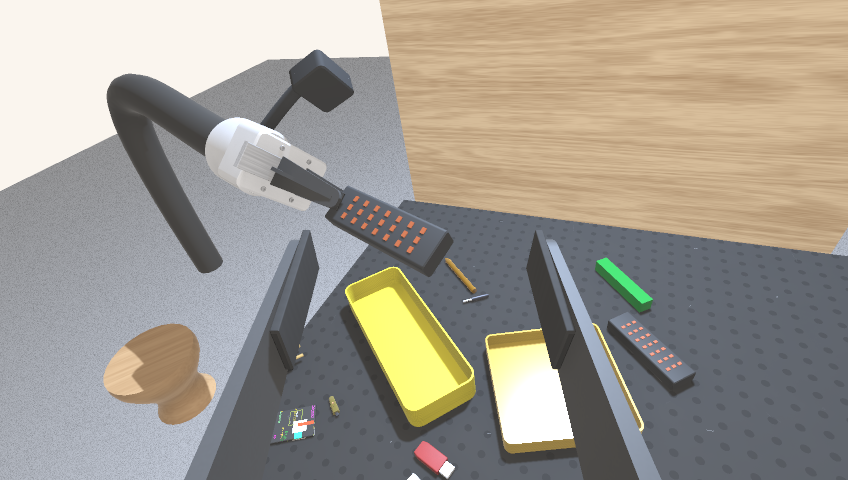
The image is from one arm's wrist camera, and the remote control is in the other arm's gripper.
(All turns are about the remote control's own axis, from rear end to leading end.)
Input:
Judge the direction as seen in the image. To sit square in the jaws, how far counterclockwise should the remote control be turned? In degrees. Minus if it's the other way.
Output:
16
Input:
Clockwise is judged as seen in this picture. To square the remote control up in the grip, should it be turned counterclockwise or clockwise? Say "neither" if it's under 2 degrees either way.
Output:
counterclockwise
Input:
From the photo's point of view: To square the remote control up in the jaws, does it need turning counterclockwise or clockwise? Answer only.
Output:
counterclockwise
